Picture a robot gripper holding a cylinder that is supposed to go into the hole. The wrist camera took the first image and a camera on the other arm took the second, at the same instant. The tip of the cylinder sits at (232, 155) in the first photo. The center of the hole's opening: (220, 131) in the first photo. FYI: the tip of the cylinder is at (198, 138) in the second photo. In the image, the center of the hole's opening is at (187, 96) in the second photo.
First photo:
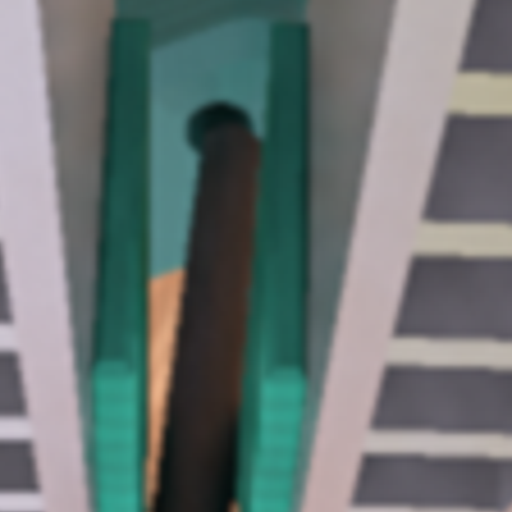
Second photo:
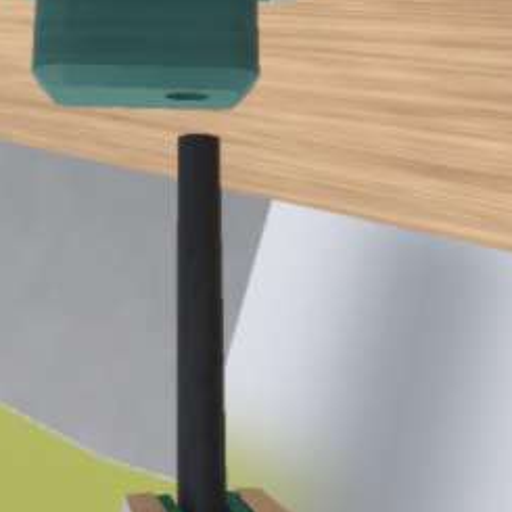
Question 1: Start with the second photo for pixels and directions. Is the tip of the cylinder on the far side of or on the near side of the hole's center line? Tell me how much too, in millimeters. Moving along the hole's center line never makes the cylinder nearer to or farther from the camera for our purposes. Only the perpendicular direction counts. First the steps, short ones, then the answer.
The second photo: leading end at (198, 138), hole at (187, 96)
The first photo: leading end at (232, 155), hole at (220, 131)
Let g be the gap along the axis, d the offset away from the second photo's camera, and s the offset to the right in the second photo
s ≈ 1.3 mm
In the second photo it looks 4.6 mm out along the axis: 0.99 g + 0.16 d = 4.6
In the first photo it looks 1.7 mm out along the axis: 0.53 g + 0.75 d - 0.38 s = 1.7
Solving: g = 4.7 mm, d = -0.4 mm
Answer: Near side, 0.4 mm
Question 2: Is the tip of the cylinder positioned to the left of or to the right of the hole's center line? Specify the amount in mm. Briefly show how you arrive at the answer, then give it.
Leading end at (198, 138), hole at (187, 96)
Gap along the axis ≈ 4.8 mm
Pushed straight in, it lands at (198, 96)
Its miss has a component of 11.0 px right
Scale that way ≈ 8.62 px/mm
Offset = 11.0 / 8.62 = 1.3 mm
Answer: Right, 1.3 mm
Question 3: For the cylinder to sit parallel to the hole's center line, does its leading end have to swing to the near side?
Yes
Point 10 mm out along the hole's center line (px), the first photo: (218, 206)
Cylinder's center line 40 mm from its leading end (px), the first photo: (197, 468)
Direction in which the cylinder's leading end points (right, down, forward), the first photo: [0.11, -0.53, 0.84]
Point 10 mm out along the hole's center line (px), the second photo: (187, 186)
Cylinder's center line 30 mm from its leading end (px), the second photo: (201, 441)
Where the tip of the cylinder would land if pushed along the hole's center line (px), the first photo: (232, 120)
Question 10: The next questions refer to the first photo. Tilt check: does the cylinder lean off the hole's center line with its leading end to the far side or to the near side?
Far side
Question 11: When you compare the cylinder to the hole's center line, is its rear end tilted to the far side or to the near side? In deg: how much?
Near side, 6°
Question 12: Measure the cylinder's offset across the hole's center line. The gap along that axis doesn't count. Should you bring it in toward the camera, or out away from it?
Out away from it
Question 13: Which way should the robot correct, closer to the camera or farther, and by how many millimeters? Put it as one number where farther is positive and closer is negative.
+1.0 mm
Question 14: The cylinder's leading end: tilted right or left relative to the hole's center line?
Right
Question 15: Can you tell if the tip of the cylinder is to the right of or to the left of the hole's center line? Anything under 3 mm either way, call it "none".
none
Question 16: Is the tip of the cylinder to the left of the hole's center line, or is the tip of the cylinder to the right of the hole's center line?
Right
